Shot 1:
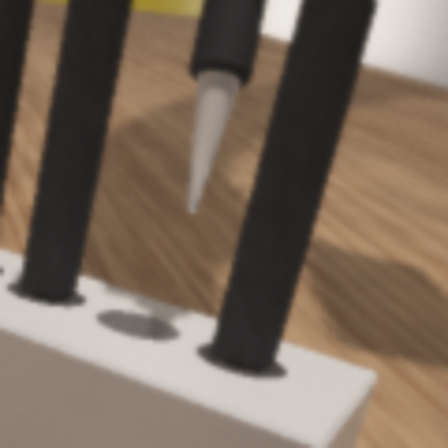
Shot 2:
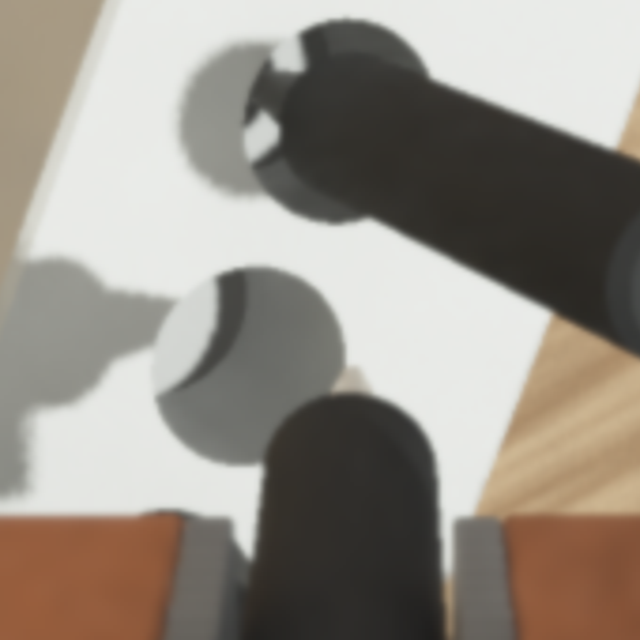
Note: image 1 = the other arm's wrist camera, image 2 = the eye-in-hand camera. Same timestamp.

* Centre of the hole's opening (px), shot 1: (138, 325)
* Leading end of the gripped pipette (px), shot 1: (191, 211)
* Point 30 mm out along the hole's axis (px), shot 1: (179, 143)
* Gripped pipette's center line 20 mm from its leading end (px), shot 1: (216, 89)
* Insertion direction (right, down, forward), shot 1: [-0.18, 0.93, 0.32]
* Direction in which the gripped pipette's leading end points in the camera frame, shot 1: [-0.21, 0.98, -0.05]
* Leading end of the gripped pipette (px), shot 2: (353, 374)
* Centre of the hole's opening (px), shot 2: (250, 367)
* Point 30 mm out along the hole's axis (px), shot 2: (411, 479)
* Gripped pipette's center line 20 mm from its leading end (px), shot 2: (350, 464)
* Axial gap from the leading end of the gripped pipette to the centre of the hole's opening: 2.02 cm
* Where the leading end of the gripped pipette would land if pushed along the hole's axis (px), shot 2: (249, 307)
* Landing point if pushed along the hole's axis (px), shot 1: (163, 330)
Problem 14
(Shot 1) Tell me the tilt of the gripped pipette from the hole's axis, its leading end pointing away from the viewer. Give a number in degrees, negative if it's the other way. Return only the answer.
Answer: -21
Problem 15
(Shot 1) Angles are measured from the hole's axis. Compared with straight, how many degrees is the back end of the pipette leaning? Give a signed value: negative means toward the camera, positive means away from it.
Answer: +21°
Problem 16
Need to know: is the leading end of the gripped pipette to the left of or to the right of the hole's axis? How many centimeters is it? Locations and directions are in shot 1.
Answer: Right, 0.43 cm
